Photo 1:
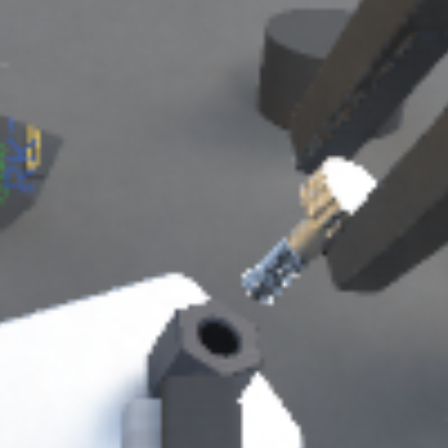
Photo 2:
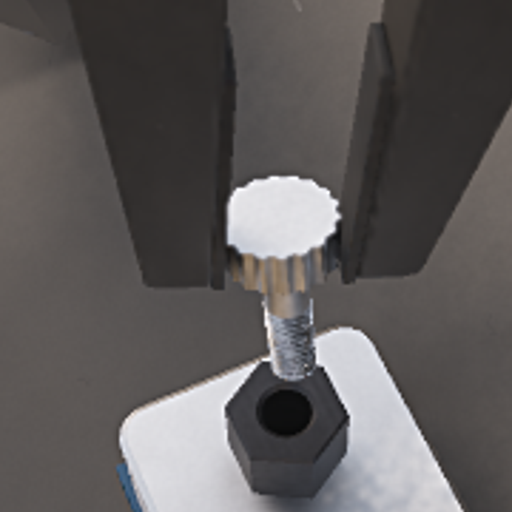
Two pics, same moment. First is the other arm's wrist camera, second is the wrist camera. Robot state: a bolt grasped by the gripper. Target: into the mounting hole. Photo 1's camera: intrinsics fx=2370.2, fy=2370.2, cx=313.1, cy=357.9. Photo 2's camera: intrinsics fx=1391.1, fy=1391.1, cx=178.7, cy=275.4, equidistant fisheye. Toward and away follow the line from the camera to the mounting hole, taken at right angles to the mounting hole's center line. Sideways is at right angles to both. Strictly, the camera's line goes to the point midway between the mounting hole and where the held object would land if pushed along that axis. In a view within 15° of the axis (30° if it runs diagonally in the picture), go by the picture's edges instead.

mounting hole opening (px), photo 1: (219, 336)
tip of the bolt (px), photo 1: (256, 290)
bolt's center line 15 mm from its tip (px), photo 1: (326, 223)
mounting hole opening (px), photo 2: (286, 410)
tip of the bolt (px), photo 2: (294, 364)
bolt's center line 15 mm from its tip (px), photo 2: (283, 265)
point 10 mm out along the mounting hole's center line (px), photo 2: (285, 373)
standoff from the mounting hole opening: 12.0 mm
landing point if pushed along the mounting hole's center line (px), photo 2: (294, 409)
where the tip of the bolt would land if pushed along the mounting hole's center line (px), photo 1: (221, 342)

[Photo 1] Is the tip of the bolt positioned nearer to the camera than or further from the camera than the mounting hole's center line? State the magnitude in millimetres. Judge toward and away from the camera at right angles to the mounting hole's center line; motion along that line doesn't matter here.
0.7 mm nearer

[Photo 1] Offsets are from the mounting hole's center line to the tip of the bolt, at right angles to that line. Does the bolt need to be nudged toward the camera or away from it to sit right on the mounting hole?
Away from it

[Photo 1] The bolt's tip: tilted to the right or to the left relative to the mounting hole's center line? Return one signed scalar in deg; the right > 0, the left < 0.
-11

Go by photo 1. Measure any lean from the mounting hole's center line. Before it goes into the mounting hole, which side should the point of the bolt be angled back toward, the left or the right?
It should be angled back toward the right.

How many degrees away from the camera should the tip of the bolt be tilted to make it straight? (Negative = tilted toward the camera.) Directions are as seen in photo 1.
13°

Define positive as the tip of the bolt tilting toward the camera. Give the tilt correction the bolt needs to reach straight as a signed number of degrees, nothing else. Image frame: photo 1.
-13

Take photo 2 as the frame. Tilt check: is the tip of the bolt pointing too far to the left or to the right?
right

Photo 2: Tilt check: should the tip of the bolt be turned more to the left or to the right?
left
